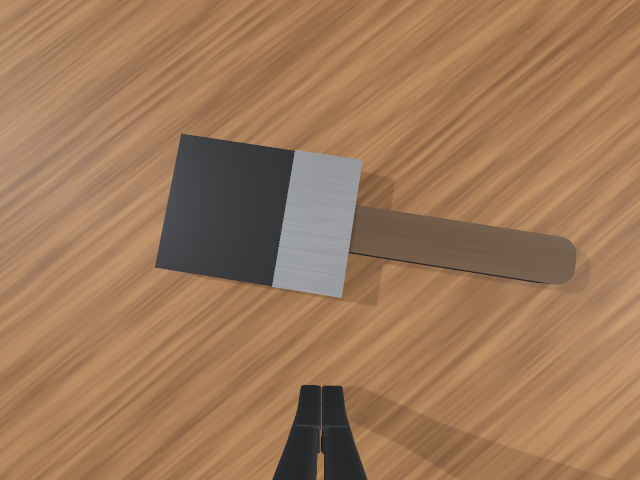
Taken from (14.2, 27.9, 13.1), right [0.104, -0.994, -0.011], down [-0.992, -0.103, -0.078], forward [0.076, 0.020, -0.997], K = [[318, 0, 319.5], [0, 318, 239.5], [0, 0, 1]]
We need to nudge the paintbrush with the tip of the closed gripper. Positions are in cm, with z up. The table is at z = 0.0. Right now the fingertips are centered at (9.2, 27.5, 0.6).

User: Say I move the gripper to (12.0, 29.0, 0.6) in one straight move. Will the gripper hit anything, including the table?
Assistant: No.

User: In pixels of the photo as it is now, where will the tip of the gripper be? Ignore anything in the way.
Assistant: (289, 319)

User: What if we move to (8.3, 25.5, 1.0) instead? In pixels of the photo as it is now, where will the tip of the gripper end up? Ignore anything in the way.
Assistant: (373, 433)
